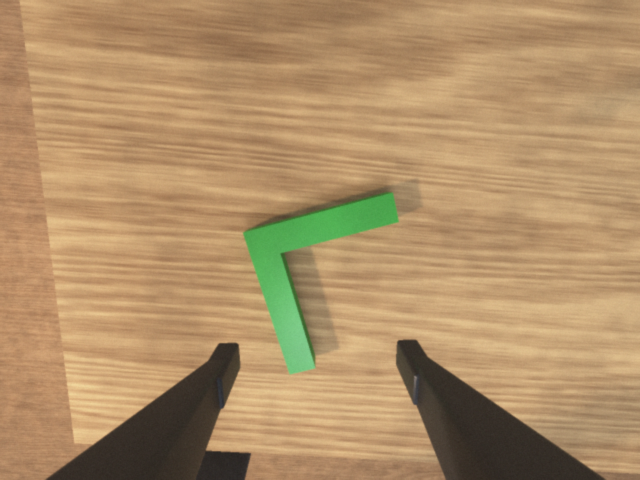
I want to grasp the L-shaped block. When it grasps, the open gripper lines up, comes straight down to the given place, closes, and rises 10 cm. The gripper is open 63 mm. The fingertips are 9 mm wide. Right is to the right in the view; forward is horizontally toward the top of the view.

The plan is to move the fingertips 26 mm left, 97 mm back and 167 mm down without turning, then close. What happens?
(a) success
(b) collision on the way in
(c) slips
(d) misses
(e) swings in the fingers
e

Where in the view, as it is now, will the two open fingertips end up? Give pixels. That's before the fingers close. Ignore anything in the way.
[264, 338] and [322, 337]

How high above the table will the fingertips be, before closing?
11 mm

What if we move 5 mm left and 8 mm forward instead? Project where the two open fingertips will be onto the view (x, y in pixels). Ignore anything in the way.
[226, 336] and [385, 334]

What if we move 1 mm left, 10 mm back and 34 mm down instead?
[257, 332] and [374, 330]
